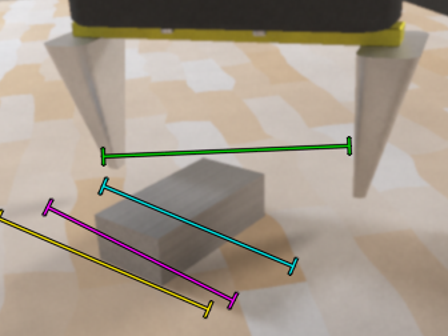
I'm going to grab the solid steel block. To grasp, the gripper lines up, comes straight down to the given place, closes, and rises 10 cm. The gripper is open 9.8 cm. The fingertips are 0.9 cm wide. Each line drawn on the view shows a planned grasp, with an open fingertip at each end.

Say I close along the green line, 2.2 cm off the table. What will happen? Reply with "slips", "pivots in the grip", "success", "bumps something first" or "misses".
misses
